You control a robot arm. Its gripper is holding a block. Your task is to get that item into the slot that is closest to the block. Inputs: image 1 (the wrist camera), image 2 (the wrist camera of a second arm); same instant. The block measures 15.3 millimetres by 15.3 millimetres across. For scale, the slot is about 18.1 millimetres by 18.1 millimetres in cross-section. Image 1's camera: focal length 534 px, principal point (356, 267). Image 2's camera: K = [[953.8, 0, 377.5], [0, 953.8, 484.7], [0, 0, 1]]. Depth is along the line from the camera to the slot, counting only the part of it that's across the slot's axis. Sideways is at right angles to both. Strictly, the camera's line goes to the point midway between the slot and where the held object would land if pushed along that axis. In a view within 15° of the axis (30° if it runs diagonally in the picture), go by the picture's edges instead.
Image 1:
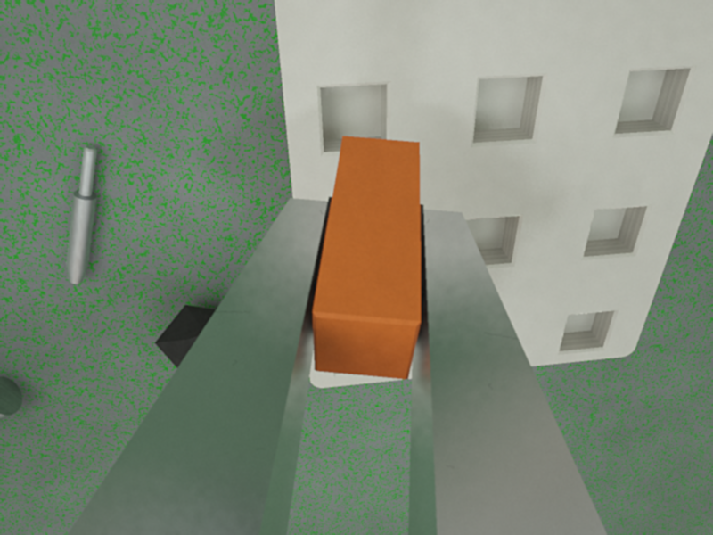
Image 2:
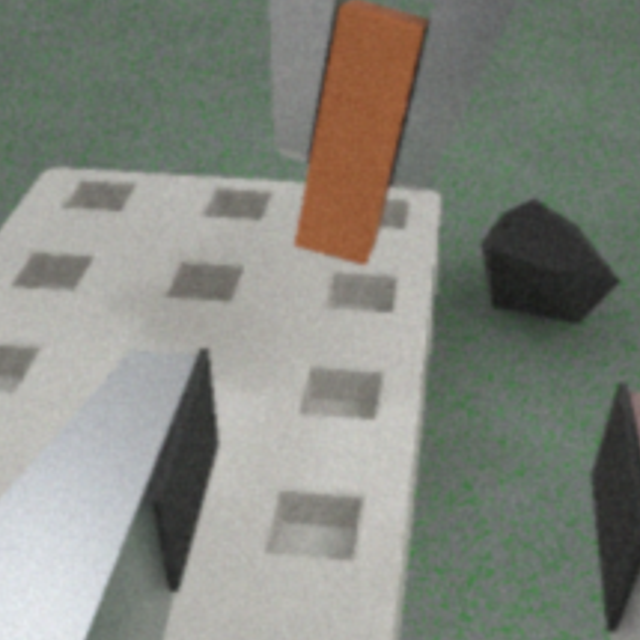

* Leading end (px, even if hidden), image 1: (378, 168)
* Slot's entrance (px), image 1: (355, 120)
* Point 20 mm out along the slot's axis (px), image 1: (364, 146)
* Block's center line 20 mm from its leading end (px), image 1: (373, 234)
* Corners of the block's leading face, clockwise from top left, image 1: (345, 136), (416, 142), (408, 198), (343, 192)
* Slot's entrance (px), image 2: (341, 390)
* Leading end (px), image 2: (335, 246)
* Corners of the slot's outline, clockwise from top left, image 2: (309, 364), (382, 369), (374, 417), (298, 411)
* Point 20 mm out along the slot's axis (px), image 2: (339, 321)
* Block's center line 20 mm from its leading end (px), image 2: (357, 149)
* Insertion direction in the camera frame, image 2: [-0.01, 0.71, 0.71]
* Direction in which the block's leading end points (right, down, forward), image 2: [-0.23, 0.82, 0.52]
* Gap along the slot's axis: 40.9 mm
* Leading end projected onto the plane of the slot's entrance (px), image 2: (339, 397)
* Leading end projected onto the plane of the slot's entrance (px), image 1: (355, 109)
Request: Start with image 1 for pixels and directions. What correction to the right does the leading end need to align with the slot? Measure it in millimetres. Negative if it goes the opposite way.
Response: -1.1
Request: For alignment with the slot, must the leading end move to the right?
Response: No
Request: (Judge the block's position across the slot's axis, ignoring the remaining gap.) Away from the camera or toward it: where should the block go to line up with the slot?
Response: Away from it
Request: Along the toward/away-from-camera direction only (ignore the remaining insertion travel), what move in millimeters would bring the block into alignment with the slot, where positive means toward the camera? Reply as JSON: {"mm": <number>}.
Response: {"mm": -2.7}
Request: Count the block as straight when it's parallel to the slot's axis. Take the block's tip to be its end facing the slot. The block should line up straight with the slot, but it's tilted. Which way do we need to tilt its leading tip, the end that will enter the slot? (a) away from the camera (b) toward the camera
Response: a
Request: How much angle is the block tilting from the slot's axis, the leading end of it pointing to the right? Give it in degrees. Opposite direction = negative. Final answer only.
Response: 15
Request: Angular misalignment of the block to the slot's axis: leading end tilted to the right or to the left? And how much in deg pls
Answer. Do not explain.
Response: 15° right
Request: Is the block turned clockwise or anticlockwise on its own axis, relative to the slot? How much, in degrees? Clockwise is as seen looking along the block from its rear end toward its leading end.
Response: 3° clockwise
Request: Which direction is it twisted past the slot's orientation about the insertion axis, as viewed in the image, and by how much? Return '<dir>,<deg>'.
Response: clockwise,3
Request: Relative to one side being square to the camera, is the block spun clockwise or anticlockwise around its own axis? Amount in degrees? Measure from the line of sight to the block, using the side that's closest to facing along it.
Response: 0°
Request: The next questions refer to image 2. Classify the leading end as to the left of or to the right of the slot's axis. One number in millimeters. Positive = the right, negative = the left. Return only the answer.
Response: -0.5
